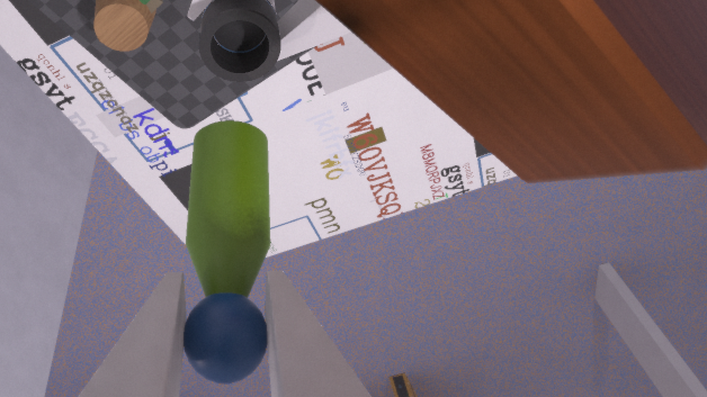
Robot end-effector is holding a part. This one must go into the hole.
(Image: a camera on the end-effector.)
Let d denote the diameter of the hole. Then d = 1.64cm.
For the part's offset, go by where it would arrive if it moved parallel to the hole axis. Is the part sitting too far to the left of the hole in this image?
Yes
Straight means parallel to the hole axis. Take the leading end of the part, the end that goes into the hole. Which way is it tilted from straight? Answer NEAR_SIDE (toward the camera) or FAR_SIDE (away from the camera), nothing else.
NEAR_SIDE
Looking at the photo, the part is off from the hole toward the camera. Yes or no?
No
